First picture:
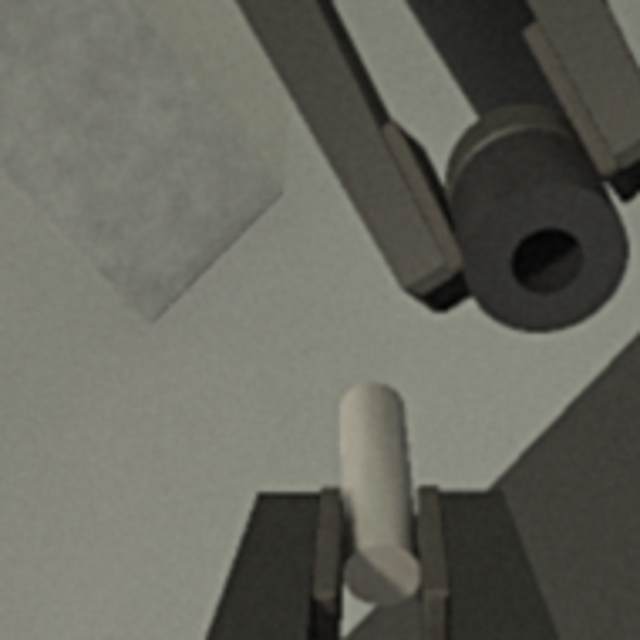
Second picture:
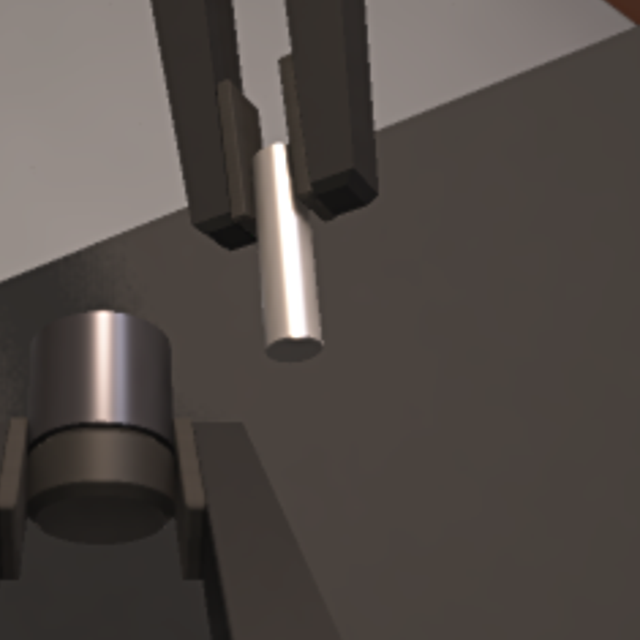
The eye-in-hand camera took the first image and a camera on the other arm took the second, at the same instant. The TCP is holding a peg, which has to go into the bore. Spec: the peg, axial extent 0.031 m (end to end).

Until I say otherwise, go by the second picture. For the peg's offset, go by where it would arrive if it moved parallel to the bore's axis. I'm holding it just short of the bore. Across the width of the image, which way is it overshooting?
To the right.
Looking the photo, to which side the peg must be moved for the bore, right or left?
Left
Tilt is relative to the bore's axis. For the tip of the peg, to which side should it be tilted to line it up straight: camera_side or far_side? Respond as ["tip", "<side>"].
["tip", "camera_side"]
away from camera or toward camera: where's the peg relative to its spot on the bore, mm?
away from camera, 6.2 mm
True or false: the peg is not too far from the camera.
False
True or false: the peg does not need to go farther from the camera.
True
